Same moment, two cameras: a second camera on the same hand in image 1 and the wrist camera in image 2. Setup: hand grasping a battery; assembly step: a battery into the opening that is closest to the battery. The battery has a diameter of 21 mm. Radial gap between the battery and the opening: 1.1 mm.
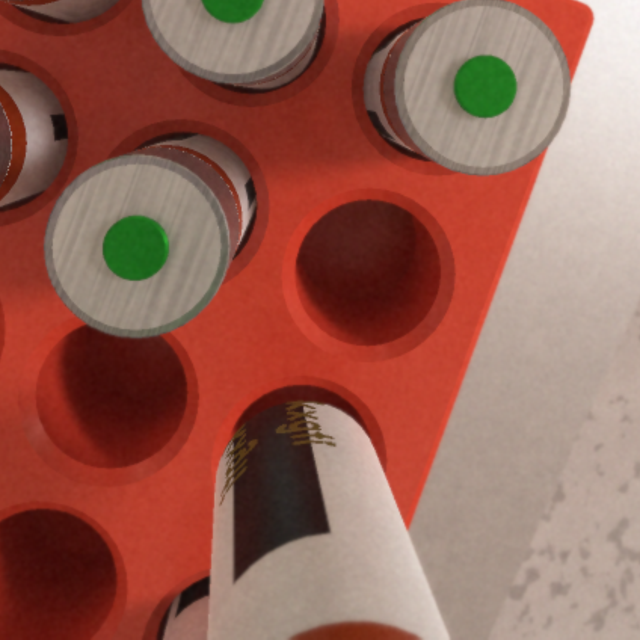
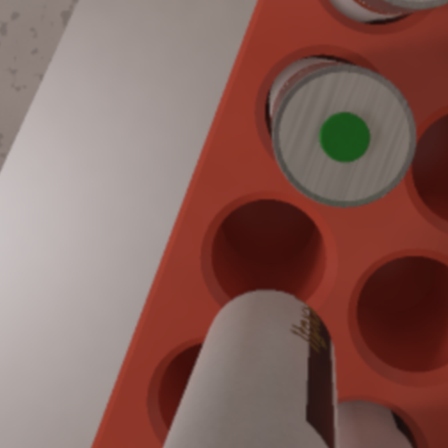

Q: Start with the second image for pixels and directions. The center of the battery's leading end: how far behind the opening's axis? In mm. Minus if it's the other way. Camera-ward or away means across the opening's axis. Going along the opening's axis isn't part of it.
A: 7.8
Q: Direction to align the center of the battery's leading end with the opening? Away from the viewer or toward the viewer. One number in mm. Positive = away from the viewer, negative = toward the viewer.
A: -7.8
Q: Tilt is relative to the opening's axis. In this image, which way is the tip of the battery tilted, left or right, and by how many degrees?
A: Right, 4 degrees
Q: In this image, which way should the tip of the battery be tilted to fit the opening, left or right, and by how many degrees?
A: Left, 4 degrees
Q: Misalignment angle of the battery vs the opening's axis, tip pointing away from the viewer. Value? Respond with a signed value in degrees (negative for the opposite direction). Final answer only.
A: 0
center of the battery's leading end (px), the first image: (298, 482)
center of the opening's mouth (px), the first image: (299, 463)
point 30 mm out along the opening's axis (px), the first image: (298, 563)
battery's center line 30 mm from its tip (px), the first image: (320, 616)
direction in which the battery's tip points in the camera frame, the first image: [-0.15, 0.00, 0.99]
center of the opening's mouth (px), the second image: (268, 259)
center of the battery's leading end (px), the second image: (269, 353)
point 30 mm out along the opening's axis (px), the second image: (269, 317)
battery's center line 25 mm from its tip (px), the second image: (255, 438)
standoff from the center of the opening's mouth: 25.0 mm
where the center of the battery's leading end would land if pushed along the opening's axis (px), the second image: (268, 298)
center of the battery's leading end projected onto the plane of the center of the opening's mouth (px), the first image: (299, 413)
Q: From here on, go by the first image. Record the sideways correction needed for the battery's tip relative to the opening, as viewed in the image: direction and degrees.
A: Right, 4°
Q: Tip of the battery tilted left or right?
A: Left
